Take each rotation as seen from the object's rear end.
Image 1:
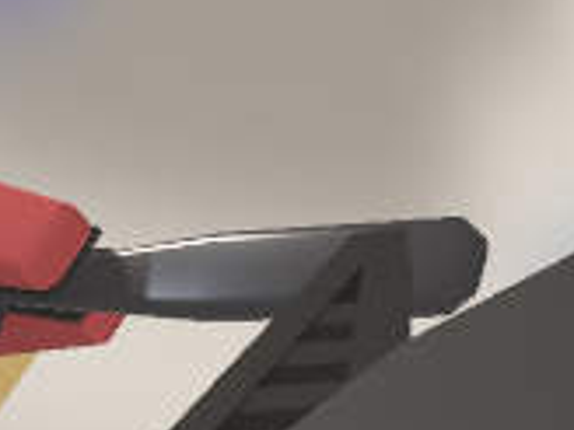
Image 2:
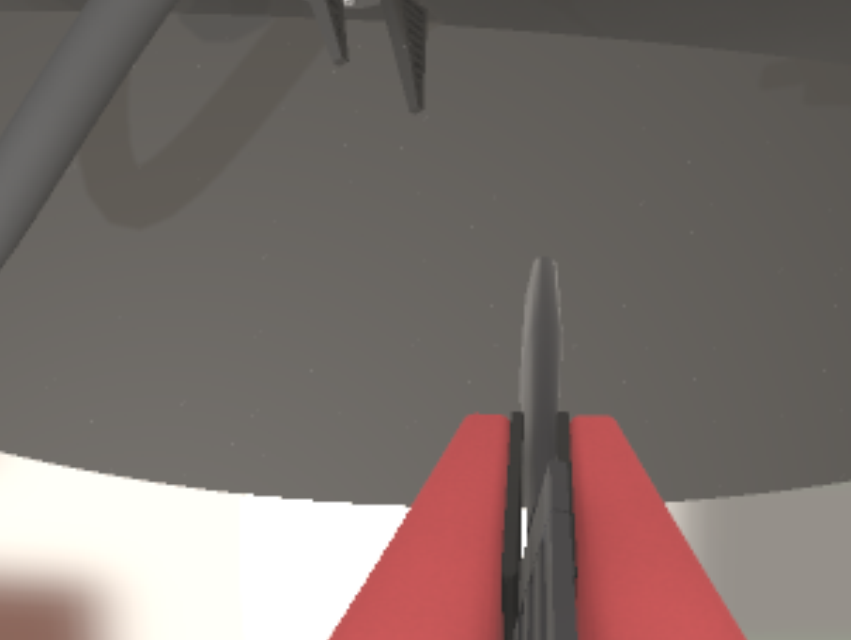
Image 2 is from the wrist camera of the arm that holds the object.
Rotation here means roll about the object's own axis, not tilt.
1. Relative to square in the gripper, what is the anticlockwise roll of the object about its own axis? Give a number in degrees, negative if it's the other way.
-12.0

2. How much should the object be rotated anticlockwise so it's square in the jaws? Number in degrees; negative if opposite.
+12.0

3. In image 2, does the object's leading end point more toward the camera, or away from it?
away
